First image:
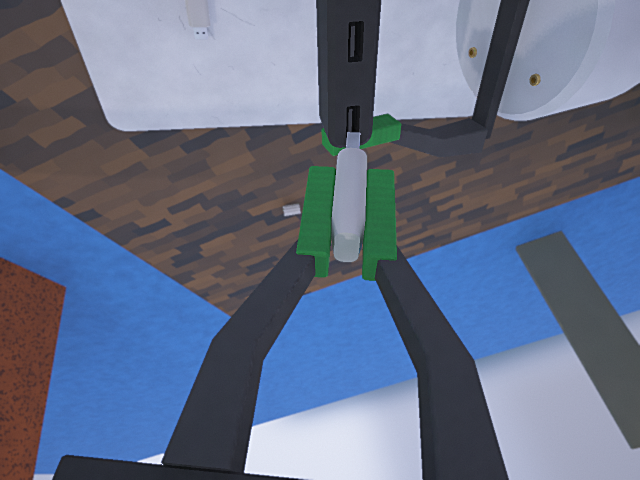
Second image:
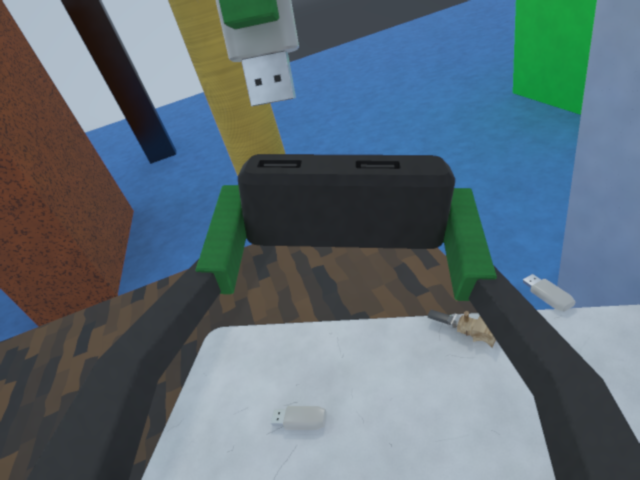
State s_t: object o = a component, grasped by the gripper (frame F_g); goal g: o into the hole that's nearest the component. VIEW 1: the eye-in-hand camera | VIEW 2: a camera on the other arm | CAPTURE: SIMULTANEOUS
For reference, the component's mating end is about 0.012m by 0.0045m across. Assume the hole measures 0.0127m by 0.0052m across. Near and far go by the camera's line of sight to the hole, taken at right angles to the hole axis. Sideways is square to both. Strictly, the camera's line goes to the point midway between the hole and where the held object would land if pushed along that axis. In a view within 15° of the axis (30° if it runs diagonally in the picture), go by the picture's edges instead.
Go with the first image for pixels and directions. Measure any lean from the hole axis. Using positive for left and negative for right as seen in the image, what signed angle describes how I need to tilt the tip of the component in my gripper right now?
18.1°
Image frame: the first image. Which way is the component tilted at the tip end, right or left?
Right
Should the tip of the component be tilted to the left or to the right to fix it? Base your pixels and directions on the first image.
The tip should be tilted to the left.
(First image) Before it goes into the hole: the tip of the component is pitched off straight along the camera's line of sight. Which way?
Toward the lens
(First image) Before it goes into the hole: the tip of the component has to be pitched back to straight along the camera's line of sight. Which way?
Away from the lens
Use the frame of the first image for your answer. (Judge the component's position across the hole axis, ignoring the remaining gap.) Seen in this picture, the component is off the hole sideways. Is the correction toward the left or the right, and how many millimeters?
Toward the right, 4 mm
